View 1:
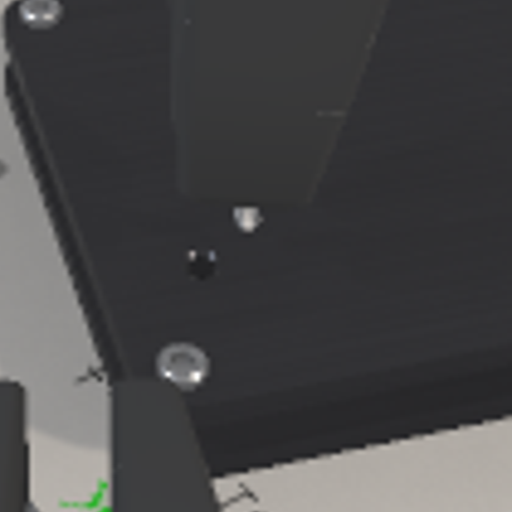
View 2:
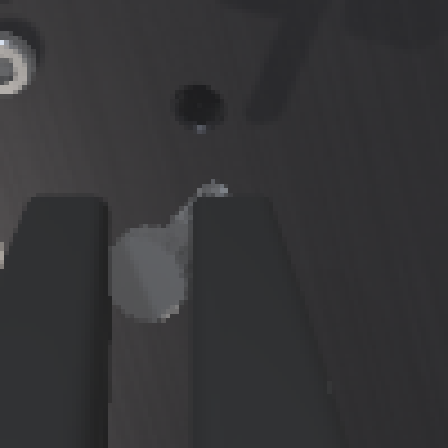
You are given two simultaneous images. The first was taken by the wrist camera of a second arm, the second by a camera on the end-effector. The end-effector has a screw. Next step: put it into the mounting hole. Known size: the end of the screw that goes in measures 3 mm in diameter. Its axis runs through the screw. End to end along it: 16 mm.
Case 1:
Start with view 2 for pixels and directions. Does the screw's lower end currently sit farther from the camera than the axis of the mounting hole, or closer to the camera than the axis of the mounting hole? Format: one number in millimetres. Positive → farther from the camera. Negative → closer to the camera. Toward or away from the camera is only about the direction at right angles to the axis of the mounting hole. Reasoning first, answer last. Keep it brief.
View 2: leading end at (216, 197), mounting hole at (198, 107)
View 1: leading end at (248, 220), mounting hole at (201, 264)
Let g be the gap along the axis, d the offset away from view 2's camera, and s the offset to the right in view 2
s ≈ 3.5 mm
In view 2 it looks 6.8 mm out along the axis: 0.54 g + 0.84 d - 0.01 s = 6.8
In view 1 it looks 5.7 mm out along the axis: 0.71 g - 0.1 d + 0.69 s = 5.7
Solving: g = 5.3 mm, d = 4.7 mm
=> 4.7
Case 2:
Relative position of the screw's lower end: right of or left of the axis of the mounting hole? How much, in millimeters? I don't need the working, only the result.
right, 3.5 mm
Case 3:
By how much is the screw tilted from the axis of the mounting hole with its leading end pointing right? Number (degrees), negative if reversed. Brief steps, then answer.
Leading end at (216, 197)
10 mm back along its center line: (172, 246)
If it were straight, that would be at (198, 266)
The difference has a component of 30.0 px left
At about 12.42 px/mm, that's 30.0 / 12.42 = 2.4 mm
Its back end leans asin(2.4 / 10) = 14° that way, so its leading end points right
=> 14
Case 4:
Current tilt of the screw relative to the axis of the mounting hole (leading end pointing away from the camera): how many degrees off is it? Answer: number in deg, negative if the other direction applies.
5
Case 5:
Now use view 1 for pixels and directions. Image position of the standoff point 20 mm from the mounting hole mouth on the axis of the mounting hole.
(207, 139)
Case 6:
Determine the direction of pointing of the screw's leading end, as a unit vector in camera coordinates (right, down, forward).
[0.14, 0.62, 0.77]
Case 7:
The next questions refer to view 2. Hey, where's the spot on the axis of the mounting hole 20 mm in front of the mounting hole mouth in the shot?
(159, 240)
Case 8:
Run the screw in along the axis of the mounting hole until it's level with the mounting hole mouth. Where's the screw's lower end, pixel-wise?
(225, 164)
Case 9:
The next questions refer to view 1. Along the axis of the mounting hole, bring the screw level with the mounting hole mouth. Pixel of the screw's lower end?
(245, 251)
